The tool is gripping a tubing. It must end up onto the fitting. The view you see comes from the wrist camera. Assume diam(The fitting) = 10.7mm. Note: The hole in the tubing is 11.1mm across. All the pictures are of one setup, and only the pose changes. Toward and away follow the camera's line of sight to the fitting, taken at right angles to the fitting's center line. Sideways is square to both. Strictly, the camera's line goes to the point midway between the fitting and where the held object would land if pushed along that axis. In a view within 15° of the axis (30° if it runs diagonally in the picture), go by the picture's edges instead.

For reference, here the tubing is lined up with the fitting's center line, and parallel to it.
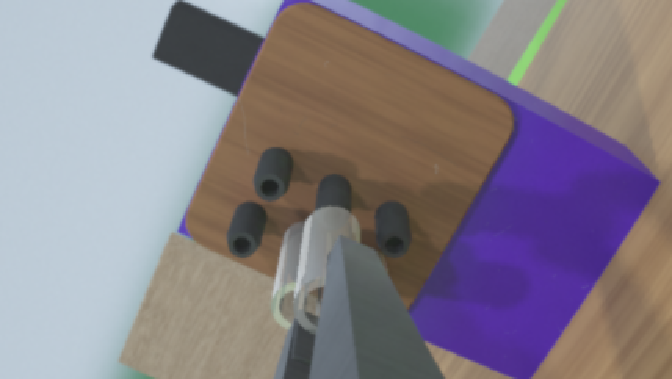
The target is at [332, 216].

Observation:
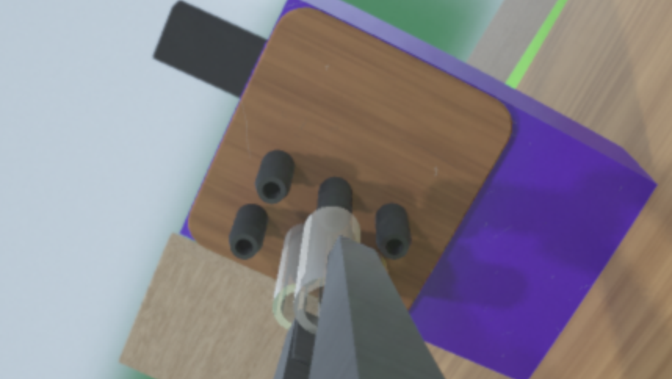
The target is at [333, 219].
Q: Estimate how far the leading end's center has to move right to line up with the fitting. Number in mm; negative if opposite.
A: 0

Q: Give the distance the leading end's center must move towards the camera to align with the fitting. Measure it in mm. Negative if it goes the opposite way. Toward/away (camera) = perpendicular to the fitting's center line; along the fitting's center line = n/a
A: -2

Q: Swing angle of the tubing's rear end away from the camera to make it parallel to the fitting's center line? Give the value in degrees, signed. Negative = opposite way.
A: 0
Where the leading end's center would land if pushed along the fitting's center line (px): [333, 213]
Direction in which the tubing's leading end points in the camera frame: [0.00, -0.40, 0.92]

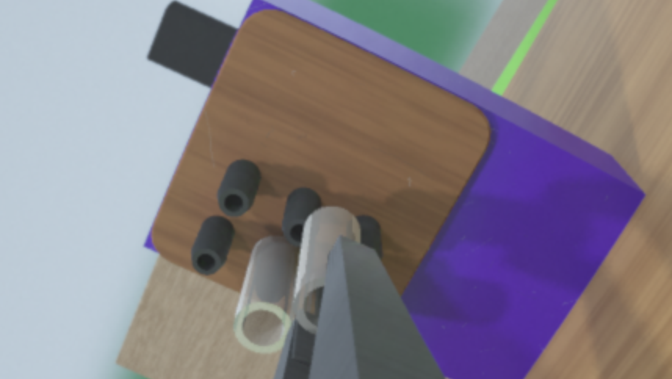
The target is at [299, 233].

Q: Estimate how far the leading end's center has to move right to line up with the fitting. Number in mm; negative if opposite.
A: -9

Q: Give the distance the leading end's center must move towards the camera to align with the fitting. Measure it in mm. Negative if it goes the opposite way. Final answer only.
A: -1

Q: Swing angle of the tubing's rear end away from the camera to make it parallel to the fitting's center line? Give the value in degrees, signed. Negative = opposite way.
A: 0
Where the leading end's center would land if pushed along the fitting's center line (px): [332, 231]
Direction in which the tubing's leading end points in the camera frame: [0.00, -0.40, 0.92]

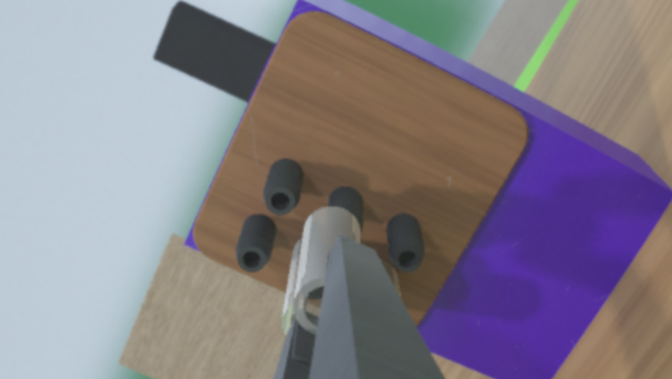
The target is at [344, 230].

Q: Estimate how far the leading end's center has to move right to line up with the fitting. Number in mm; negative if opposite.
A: 3

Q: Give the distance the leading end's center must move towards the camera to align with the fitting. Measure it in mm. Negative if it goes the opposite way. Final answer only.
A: -2

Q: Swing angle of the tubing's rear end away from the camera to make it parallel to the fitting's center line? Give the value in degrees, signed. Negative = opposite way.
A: 0
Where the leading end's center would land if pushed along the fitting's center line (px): [332, 225]
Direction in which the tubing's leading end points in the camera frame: [0.00, -0.40, 0.92]

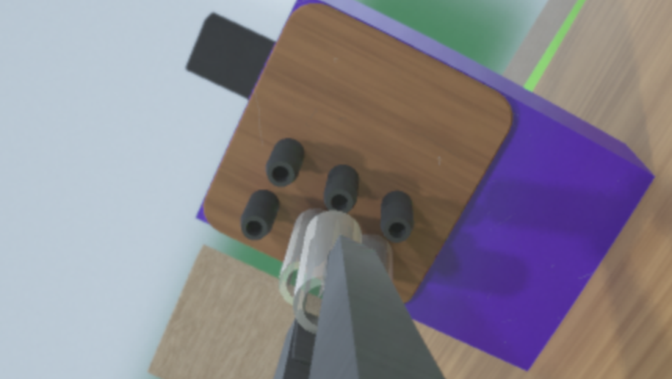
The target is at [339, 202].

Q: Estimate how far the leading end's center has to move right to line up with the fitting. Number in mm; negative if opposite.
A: 0

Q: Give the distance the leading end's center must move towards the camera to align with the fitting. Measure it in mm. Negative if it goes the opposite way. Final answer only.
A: 0

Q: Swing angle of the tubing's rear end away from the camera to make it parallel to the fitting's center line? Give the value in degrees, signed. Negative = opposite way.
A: 1
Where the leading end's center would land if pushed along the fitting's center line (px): [339, 202]
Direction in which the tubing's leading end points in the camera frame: [0.01, -0.36, 0.93]

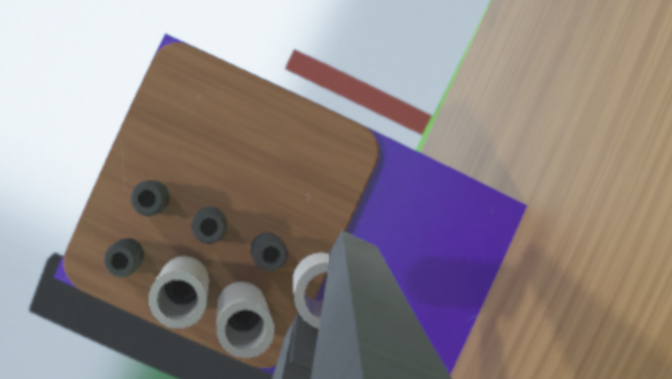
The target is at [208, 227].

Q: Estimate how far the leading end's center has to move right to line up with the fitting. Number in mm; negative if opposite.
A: -31

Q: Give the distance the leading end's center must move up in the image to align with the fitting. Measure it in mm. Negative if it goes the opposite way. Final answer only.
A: 14

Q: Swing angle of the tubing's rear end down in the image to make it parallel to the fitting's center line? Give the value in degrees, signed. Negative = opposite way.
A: 2
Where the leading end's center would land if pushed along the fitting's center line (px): [315, 275]
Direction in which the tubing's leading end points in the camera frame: [-0.08, -0.02, 1.00]

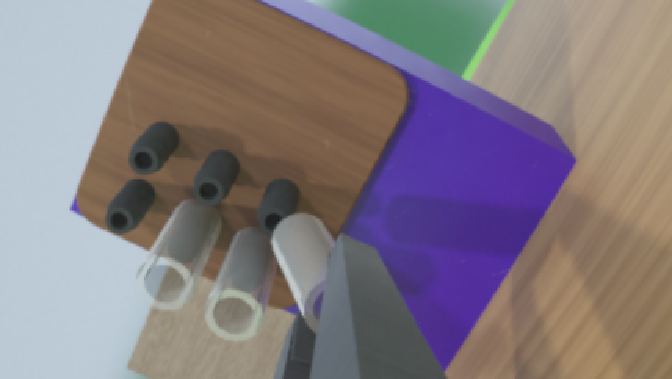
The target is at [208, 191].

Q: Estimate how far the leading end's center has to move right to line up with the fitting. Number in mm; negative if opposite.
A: -28

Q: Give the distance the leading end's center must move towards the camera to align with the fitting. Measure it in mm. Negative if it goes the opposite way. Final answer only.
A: 3

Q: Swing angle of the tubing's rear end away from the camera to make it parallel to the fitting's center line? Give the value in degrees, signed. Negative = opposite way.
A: 7
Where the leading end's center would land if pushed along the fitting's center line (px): [300, 236]
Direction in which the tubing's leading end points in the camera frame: [-0.26, -0.35, 0.90]

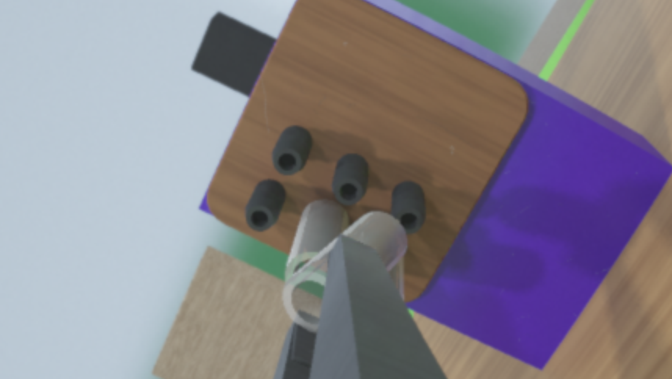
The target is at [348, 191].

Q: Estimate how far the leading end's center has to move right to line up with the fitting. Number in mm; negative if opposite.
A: -10

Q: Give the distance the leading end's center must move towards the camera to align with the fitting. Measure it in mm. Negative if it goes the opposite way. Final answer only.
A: 5
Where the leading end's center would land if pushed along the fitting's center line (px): [382, 211]
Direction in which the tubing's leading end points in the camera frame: [0.39, -0.33, 0.86]
